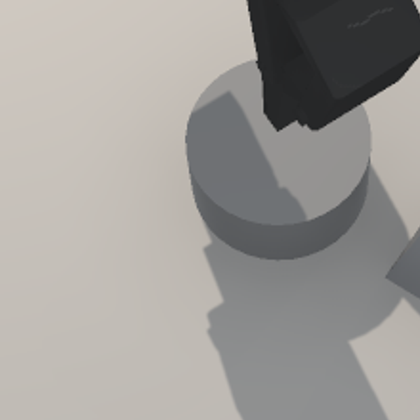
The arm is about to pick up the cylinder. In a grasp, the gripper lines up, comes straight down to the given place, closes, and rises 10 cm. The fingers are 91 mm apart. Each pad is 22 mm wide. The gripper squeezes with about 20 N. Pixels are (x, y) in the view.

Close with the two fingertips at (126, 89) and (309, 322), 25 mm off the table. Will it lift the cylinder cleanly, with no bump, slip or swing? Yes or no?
No
